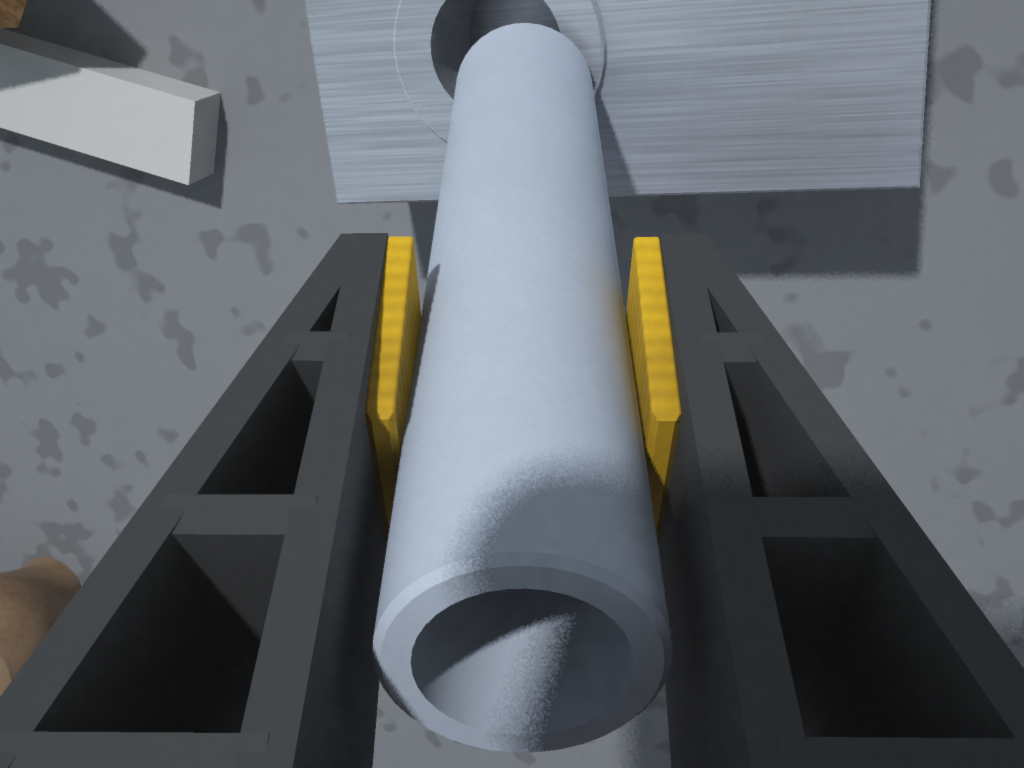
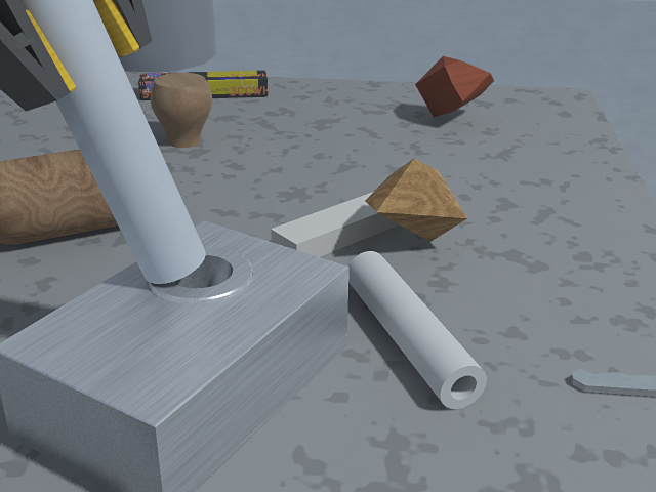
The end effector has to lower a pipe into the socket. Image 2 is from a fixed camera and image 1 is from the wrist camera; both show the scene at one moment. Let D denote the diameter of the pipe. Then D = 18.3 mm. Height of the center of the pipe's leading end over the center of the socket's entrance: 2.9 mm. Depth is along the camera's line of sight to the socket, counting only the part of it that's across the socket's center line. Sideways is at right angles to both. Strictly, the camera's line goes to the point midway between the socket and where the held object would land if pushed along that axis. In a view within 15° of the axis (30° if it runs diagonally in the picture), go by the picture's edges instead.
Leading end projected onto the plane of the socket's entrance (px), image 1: [529, 88]
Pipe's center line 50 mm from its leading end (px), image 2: [99, 105]
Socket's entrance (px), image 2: [200, 271]

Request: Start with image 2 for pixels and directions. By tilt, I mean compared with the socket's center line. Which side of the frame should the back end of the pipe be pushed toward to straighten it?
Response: Right
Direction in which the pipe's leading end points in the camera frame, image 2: [0.28, 0.80, 0.53]

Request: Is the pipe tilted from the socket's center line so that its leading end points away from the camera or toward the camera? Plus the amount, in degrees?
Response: Away, 1°
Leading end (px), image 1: [524, 91]
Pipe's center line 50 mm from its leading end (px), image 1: [523, 279]
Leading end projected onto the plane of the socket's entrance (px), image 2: [175, 272]
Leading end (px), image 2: [174, 263]
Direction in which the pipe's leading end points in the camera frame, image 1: [0.01, -0.58, 0.81]
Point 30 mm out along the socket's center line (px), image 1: [423, 85]
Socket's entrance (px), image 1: [495, 49]
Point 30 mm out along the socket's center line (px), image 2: [193, 174]

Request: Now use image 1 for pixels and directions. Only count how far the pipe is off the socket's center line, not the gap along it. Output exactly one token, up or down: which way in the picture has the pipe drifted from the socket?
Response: down
